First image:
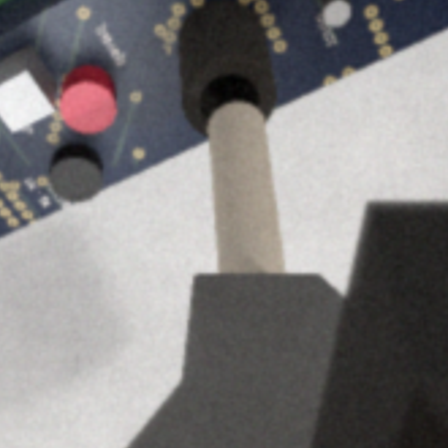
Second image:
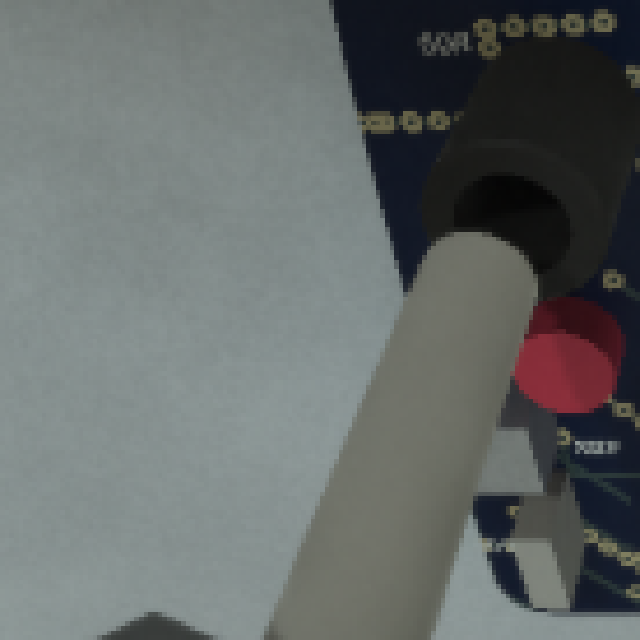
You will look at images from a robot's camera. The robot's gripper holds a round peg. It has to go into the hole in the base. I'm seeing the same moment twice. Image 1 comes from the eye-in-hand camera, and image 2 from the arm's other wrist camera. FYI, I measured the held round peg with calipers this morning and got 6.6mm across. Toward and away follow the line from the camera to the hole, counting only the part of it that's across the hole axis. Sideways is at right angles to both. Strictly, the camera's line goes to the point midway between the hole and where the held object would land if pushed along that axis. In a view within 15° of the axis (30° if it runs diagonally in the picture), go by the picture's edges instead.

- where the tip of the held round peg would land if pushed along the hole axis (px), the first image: [232, 97]

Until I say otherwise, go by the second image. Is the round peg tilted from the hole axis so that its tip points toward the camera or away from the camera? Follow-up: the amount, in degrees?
toward, 0.9°
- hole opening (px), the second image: [512, 225]
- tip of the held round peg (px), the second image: [479, 280]
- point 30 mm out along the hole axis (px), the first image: [252, 267]
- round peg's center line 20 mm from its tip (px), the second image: [385, 534]
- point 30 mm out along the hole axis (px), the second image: [370, 590]
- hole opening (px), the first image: [229, 101]

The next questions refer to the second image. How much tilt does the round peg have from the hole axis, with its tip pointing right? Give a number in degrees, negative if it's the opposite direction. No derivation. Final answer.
-0.9
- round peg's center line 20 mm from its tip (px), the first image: [248, 243]
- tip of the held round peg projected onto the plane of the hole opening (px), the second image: [505, 218]
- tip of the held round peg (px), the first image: [236, 127]

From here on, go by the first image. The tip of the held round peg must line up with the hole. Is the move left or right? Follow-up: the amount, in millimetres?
0 mm

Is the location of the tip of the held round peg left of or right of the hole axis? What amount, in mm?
0 mm
